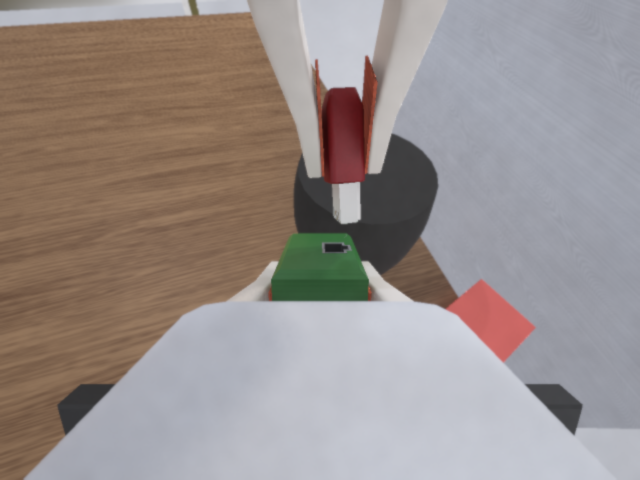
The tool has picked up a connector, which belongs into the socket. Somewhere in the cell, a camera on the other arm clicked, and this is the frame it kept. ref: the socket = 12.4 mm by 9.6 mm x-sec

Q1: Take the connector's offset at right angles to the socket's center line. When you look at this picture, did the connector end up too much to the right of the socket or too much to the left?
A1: right
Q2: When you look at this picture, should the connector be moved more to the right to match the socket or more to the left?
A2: left
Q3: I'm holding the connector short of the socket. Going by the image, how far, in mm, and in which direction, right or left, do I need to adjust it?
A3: 4.4 mm, left
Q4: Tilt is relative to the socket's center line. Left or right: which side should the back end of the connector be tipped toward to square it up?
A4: Right
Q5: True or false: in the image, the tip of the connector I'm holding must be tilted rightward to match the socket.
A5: False
